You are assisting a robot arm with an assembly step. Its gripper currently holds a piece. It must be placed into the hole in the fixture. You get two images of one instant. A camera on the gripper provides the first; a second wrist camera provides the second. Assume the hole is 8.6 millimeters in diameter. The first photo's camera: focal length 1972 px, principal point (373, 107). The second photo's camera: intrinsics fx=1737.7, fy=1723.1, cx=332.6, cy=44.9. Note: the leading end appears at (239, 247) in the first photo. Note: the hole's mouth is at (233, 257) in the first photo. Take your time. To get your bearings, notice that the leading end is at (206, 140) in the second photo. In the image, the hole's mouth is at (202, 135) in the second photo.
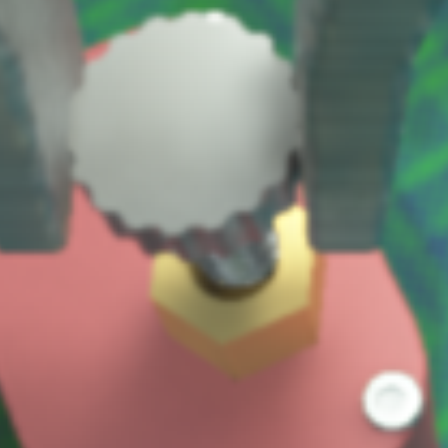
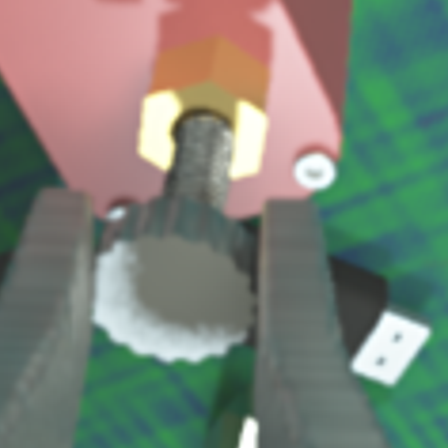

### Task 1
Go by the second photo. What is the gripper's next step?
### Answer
Shift the piece 0.7 mm to the left. Then slide it straight in.
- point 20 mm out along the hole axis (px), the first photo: (201, 168)
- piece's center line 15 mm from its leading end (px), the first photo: (211, 185)
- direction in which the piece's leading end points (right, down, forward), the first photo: [0.09, 0.42, 0.90]
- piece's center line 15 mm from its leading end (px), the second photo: (188, 220)
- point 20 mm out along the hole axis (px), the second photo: (181, 238)
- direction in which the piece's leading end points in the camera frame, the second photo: [0.08, -0.57, 0.81]
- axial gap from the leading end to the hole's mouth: 1.6 mm
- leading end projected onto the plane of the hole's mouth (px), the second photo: (208, 133)
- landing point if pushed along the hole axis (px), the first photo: (241, 254)
